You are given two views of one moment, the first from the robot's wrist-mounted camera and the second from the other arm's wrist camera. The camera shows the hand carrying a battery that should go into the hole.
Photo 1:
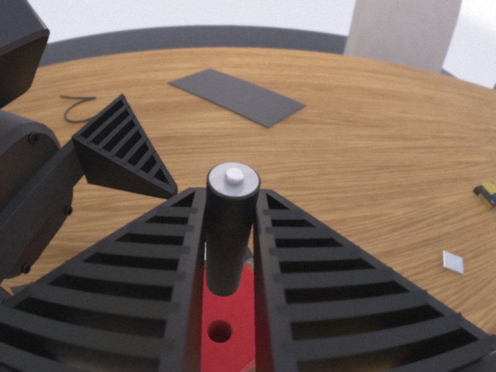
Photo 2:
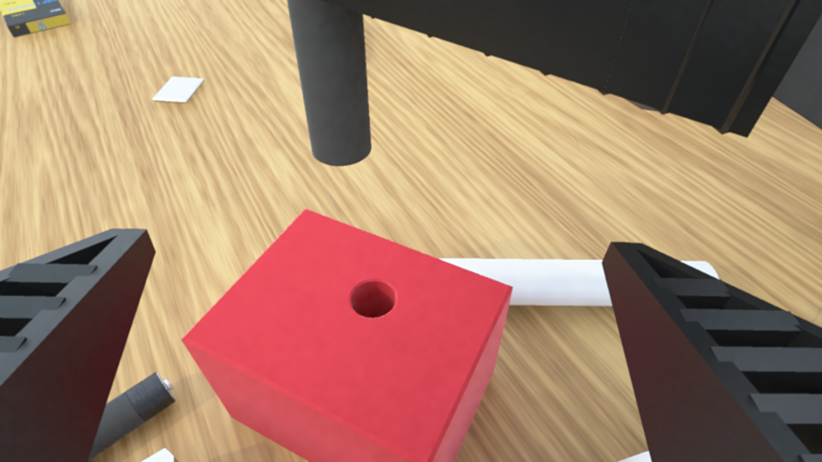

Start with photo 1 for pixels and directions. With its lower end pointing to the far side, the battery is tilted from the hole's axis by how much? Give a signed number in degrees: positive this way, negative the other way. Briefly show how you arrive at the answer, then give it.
Lower end at (222, 281)
30 mm back along its center line: (228, 223)
If it were straight, that would be at (224, 220)
The difference has a component of 2.4 px to the near side
At about 3.39 px/mm, that's 2.4 / 3.39 = 0.7 mm
Its top leans asin(0.7 / 30) = 1° that way, so its lower end points to the far side
Answer: 1

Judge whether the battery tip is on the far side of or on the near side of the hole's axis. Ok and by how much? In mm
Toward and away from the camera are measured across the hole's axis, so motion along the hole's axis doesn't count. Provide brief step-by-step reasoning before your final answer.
Photo 1: lower end at (222, 281), hole at (219, 331)
Photo 2: lower end at (342, 150), hole at (373, 297)
Let g be the gap along the axis, d the offset away from photo 1's camera, and s the offset to the right in photo 1
s ≈ 1.0 mm
In photo 1 it looks 15.6 mm out along the axis: 0.3 g + 0.95 d - 0.01 s = 15.6
In photo 2 it looks 26.5 mm out along the axis: 0.59 g - 0.17 d + 0.79 s = 26.5
Solving: g = 44.3 mm, d = 2.4 mm
Answer: 2.4 mm to the far side

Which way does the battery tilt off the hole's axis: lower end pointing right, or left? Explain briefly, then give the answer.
Lower end at (222, 281)
30 mm back along its center line: (228, 223)
If it were straight, that would be at (224, 220)
The difference has a component of 4.3 px right
At about 4.4 px/mm, that's 4.3 / 4.4 = 1.0 mm
Its top leans asin(1.0 / 30) = 2° that way, so its lower end points left
Answer: left
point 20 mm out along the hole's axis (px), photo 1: (219, 316)
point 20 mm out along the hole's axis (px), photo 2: (367, 242)
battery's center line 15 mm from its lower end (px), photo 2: (333, 70)
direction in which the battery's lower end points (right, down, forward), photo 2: [-0.01, 0.72, 0.70]
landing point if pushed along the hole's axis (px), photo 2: (362, 297)
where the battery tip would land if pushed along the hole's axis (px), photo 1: (221, 326)
